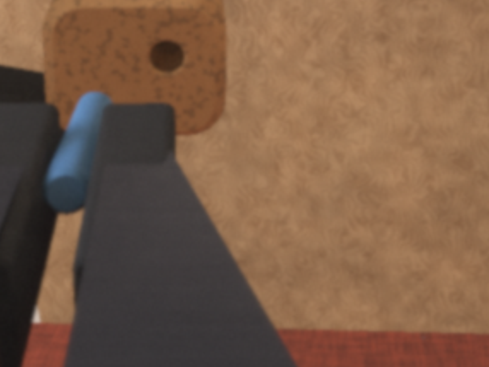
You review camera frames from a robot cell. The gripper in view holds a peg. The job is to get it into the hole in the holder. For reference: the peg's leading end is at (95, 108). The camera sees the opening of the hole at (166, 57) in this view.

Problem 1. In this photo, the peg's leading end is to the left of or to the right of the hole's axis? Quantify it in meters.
left, 0.0110 m
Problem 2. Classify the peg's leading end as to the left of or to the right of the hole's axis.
left
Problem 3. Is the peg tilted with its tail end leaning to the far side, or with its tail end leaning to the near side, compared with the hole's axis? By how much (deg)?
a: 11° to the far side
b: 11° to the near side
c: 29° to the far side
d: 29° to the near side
b
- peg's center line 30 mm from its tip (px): (73, 172)
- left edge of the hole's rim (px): (149, 55)
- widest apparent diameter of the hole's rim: 35 px
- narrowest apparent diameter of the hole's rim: 32 px
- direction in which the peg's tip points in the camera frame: [0.00, -0.14, 0.99]
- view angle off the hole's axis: 24°
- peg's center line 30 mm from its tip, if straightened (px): (73, 212)
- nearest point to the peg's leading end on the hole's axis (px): (164, 109)
